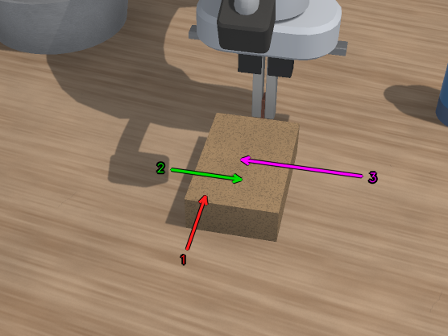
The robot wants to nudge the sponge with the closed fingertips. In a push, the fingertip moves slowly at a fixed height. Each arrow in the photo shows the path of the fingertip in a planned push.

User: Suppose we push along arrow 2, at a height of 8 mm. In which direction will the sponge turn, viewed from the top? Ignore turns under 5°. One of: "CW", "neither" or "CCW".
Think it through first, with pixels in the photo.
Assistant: The push goes from (171, 169) to (240, 179).
In the photo, it goes mostly right.
The center of mass is at (244, 173). Projected to the push's height, it's at (244, 179).
The push's line passes through the center of mass.
Pushing right, through the center of mass, slides it with almost no turn.
Answer: neither
